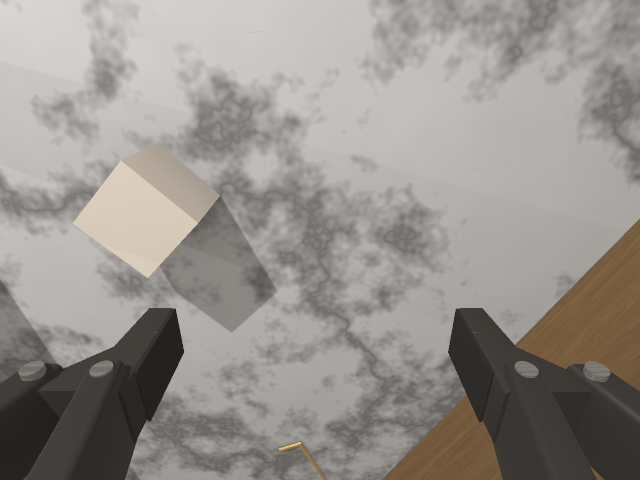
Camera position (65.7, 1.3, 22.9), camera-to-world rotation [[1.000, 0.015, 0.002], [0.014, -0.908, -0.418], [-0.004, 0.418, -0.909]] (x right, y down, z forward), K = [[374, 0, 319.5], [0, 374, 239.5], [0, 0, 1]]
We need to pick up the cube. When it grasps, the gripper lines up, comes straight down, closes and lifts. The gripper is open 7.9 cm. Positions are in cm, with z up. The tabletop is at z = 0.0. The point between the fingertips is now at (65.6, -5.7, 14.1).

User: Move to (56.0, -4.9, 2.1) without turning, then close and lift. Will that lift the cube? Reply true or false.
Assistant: false
